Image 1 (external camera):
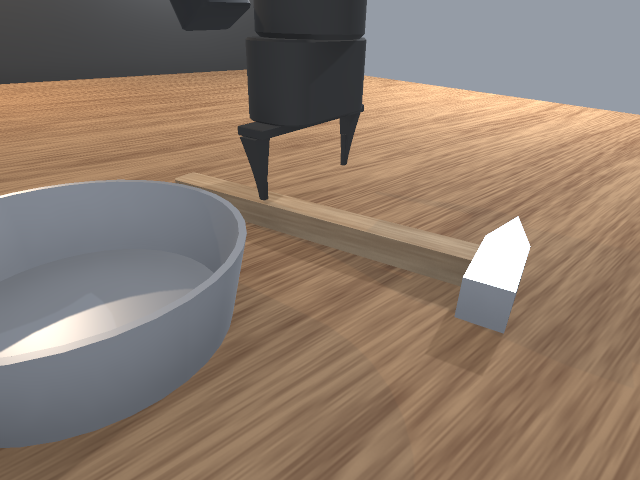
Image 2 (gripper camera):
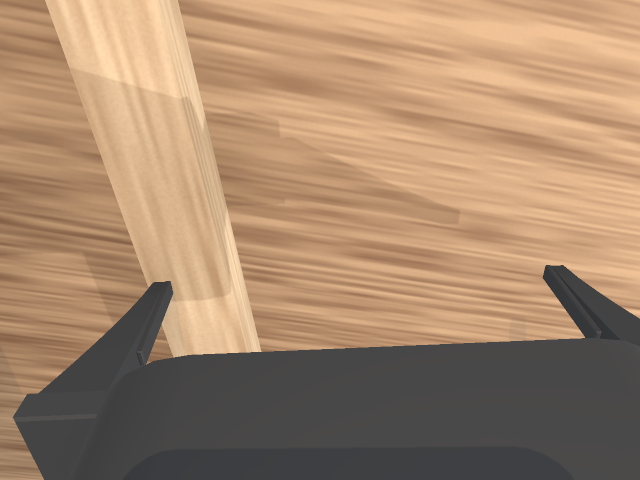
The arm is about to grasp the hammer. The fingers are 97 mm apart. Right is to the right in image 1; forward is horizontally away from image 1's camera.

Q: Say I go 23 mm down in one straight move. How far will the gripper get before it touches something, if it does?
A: About 1 mm
